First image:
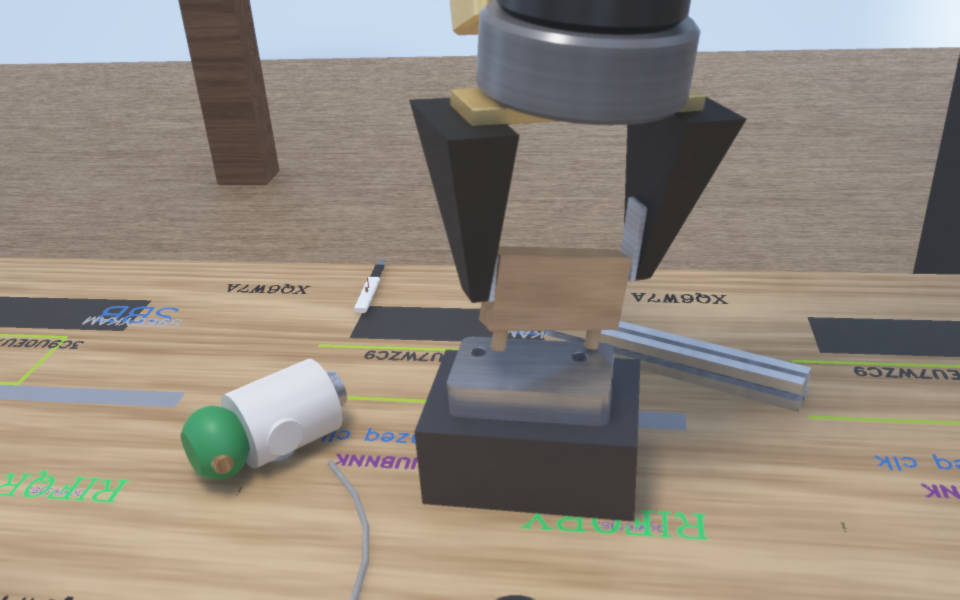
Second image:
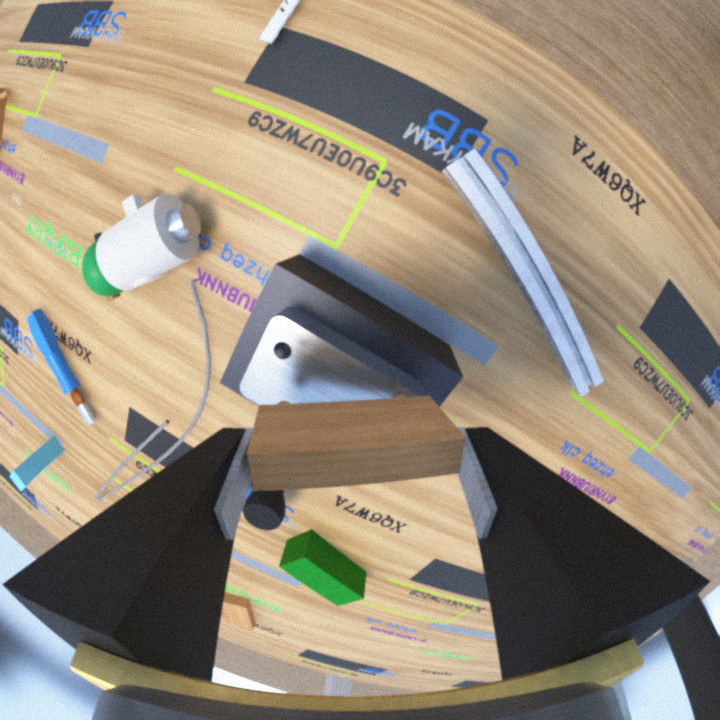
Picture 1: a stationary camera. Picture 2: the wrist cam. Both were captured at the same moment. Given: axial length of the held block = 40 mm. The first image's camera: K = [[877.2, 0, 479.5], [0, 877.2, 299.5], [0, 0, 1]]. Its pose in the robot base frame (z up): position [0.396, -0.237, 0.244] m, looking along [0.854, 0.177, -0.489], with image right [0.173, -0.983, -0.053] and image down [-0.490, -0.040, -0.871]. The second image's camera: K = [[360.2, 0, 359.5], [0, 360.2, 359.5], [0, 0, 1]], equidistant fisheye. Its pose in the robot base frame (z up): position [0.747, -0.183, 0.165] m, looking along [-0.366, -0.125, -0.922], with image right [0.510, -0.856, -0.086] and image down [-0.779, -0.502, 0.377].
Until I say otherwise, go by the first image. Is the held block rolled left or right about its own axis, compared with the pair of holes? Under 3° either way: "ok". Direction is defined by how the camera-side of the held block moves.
Right
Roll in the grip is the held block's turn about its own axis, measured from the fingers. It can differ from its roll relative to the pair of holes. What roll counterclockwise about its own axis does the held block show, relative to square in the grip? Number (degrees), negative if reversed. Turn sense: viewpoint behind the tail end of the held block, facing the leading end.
0
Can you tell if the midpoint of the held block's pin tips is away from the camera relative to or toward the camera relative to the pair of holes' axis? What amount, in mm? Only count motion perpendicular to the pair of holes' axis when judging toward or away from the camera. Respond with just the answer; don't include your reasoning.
Toward, 5 mm
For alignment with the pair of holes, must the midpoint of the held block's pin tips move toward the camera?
No
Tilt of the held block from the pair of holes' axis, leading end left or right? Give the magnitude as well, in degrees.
Left, 10°
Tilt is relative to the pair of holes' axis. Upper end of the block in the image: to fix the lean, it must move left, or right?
left
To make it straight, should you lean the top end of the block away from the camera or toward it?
toward
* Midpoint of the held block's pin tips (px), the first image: x=545, y=348
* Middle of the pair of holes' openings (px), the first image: x=528, y=354
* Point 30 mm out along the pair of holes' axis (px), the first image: x=526, y=289
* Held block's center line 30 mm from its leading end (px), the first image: x=557, y=276
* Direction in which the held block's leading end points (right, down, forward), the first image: [-0.14, 0.94, 0.32]
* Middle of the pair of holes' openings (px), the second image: x=332, y=379
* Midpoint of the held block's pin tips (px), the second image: x=343, y=404
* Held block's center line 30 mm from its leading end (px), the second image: x=355, y=447
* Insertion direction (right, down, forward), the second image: [0.09, -0.38, 0.92]
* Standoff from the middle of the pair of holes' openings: 6 mm
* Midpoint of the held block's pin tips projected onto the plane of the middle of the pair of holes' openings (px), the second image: x=345, y=397
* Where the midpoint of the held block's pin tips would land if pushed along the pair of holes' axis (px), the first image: x=545, y=360
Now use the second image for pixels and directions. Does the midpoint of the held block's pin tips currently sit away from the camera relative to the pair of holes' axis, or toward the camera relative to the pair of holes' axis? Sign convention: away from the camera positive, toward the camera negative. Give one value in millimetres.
+5
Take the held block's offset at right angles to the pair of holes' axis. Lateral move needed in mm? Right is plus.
-6 mm
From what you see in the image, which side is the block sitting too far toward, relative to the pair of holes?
The right
